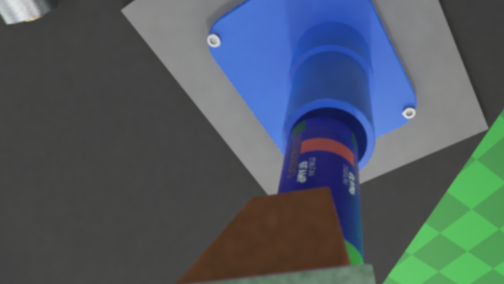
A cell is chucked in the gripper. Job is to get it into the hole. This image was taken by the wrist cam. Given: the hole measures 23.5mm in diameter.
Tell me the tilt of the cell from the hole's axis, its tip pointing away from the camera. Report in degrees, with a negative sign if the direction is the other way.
0.0

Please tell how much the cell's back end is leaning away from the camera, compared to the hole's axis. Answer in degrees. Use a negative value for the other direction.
0.0

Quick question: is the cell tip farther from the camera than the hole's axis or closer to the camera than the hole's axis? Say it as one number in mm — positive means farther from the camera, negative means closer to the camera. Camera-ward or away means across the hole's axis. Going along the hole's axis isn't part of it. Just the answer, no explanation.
0.8

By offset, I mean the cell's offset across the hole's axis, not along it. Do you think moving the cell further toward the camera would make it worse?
No

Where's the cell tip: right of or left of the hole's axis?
Left

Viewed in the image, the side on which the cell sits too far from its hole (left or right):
Left

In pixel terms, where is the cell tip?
[321, 148]

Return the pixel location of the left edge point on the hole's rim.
[288, 141]

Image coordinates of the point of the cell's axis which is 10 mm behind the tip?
[320, 167]

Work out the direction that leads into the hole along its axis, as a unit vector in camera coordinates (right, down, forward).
[0.06, -0.62, 0.78]

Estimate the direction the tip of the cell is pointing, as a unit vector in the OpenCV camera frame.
[0.06, -0.62, 0.78]

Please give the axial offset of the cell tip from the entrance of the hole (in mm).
1.6

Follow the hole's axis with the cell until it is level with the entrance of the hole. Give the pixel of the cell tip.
[321, 145]

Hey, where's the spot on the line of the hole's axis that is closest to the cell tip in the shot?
[327, 145]
